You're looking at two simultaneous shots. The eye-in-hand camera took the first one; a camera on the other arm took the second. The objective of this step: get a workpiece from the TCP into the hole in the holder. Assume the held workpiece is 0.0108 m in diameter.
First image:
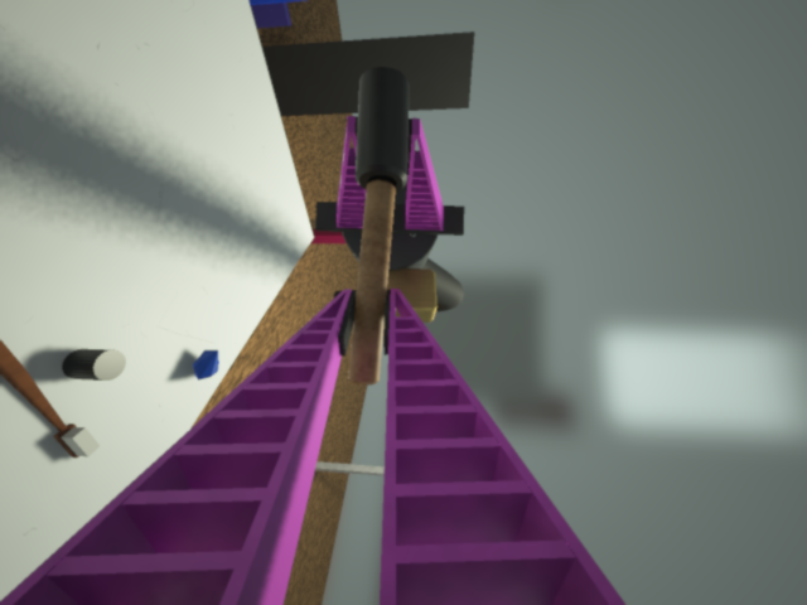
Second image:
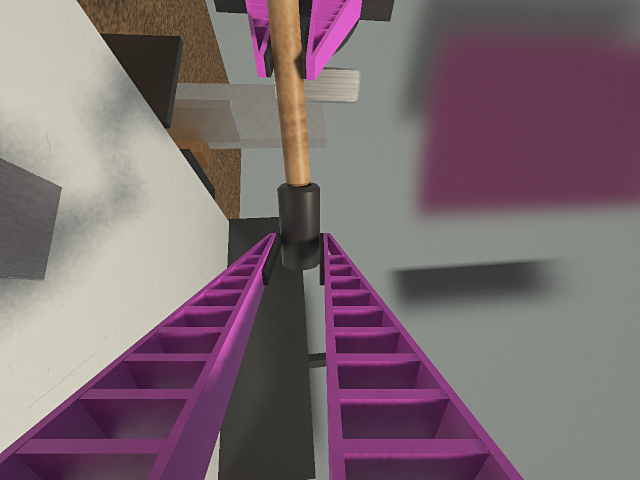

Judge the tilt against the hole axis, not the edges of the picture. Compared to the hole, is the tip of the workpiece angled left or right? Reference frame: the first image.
Right.
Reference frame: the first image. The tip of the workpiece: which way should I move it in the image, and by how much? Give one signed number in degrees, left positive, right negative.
3°
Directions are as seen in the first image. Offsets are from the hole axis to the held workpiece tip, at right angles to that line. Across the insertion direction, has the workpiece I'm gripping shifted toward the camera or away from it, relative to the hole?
It has shifted away from the camera.
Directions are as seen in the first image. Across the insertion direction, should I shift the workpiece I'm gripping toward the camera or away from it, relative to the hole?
I should shift it toward the camera.
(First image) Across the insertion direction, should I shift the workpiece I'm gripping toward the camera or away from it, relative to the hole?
I should shift it toward the camera.
